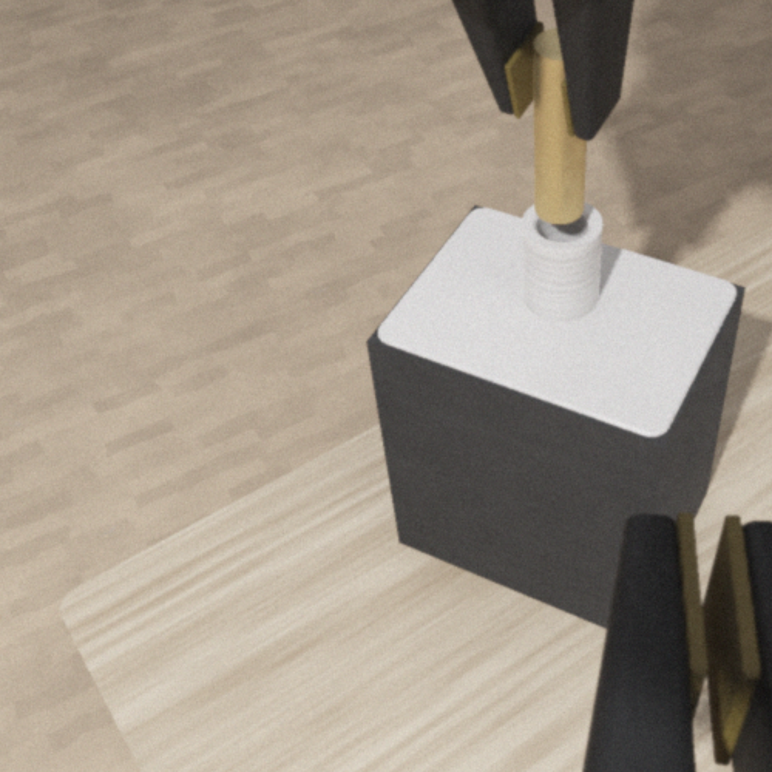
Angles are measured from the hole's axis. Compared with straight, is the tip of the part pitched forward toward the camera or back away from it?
The tip is pitched back away from the camera.
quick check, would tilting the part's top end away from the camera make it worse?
no
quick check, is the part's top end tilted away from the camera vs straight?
no
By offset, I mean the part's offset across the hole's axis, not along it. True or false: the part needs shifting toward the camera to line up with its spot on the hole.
False
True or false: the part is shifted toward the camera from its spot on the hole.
True
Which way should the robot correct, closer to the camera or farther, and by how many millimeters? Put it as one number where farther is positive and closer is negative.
+2 mm
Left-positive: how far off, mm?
1 mm
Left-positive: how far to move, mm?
-1 mm
